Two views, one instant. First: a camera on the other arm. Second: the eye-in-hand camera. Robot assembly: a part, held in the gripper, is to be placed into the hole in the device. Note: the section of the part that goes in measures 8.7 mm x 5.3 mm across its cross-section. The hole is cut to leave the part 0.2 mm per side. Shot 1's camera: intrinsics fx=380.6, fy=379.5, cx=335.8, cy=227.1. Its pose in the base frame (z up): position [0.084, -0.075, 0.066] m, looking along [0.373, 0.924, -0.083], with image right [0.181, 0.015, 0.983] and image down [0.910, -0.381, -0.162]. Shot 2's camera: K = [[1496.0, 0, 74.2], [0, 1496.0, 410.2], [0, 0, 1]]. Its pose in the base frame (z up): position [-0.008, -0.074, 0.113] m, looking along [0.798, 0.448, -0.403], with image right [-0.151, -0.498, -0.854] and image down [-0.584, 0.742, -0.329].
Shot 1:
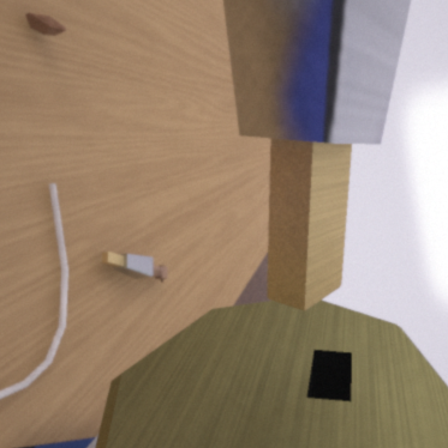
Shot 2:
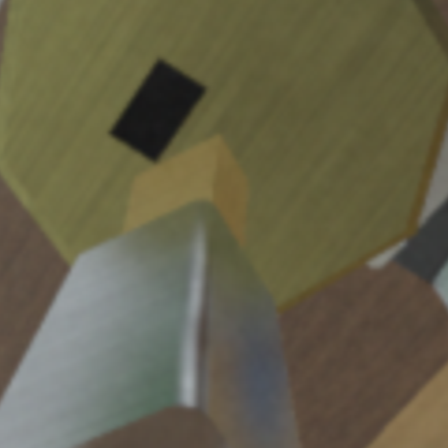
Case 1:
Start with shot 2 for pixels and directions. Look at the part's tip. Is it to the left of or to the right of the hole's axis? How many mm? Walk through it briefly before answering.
Tip at (192, 177), hole at (157, 111)
Gap along the axis ≈ 12.5 mm
Pushed straight in, it lands at (191, 132)
Its miss has a component of 33.7 px to the right
Scale that way ≈ 10.41 px/mm
Offset = 33.7 / 10.41 = 3.2 mm
Answer: 3.2 mm right

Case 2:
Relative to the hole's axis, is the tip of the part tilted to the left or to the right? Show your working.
Tip at (192, 177)
30 mm back along its center line: (163, 367)
If it were straight, that would be at (195, 323)
The difference has a component of 32.0 px to the left
At about 13.83 px/mm, that's 32.0 / 13.83 = 2.3 mm
Its back end leans asin(2.3 / 30) = 4° that way, so its tip points to the right
Answer: right

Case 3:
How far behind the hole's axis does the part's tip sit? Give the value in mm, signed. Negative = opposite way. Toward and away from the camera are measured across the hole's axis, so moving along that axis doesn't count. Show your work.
Shot 2: tip at (192, 177), hole at (157, 111)
Shot 1: tip at (306, 293), hole at (331, 373)
Let g be the gap along the axis, d the offset away from shot 2's camera, and s the offset to the right in shot 2
s ≈ 3.2 mm
In shot 2 it looks 5.7 mm out along the axis: 0.31 g + 0.95 d - 0.03 s = 5.7
In shot 1 it looks 9.0 mm out along the axis: 0.73 g + 0.58 d - 0.37 s = 9.0
Solving: g = 12.3 mm, d = 2.1 mm
Answer: +2.1

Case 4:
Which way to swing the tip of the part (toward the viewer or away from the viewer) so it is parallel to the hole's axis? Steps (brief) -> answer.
If it were straight, the part would be seen about 20° from end-on
It's seen about 28° from end-on
Its back end leans 28 - 20 = 8° away from the viewer, so its tip points toward the viewer
Answer: away

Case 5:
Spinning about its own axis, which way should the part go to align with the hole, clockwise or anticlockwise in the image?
It should go anticlockwise.
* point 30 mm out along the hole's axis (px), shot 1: (347, 155)
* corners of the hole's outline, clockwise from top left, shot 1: (314, 349), (352, 352), (351, 401), (306, 397)
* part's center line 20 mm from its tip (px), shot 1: (314, 127)
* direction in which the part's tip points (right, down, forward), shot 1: [-0.07, 0.97, 0.24]
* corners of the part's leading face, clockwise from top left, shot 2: (138, 174), (219, 134), (246, 180), (166, 218)
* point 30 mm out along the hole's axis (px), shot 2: (152, 230)
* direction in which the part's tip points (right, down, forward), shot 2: [0.13, -0.59, 0.80]
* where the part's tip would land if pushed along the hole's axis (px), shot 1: (303, 371)
